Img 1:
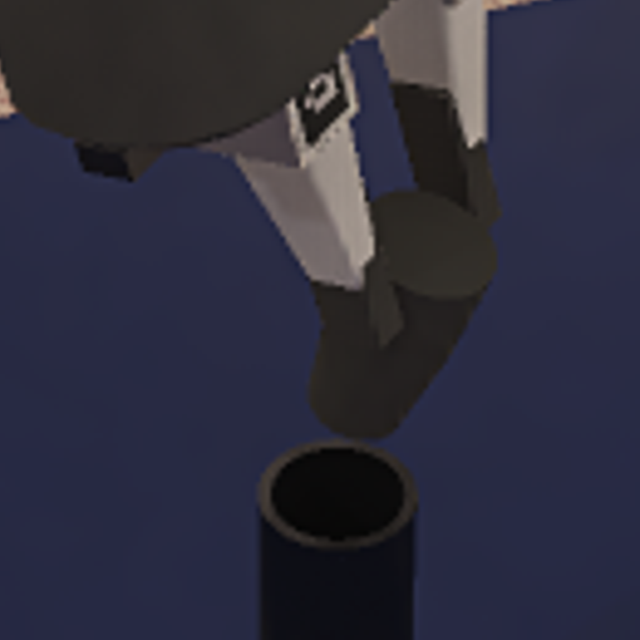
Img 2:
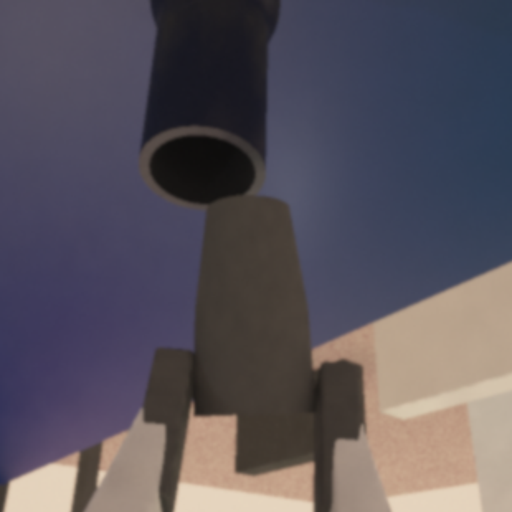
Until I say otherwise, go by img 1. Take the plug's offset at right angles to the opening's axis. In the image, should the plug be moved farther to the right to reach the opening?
No
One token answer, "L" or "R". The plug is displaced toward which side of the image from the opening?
R
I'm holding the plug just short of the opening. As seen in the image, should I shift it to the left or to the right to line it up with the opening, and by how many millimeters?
To the left, 2.7 mm
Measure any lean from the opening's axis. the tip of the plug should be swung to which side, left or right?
right
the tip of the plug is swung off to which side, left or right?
left
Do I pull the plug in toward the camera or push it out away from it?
Pull it in toward the camera, 10.6 mm.
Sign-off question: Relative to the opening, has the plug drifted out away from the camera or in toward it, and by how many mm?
Out away from the camera, 10.6 mm
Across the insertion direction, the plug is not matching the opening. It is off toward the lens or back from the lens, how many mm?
Back from the lens, 10.6 mm.
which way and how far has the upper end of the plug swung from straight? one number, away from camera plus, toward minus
-5.7°
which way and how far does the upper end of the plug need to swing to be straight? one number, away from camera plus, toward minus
+5.7°
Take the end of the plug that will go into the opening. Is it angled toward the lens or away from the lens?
Away from the lens
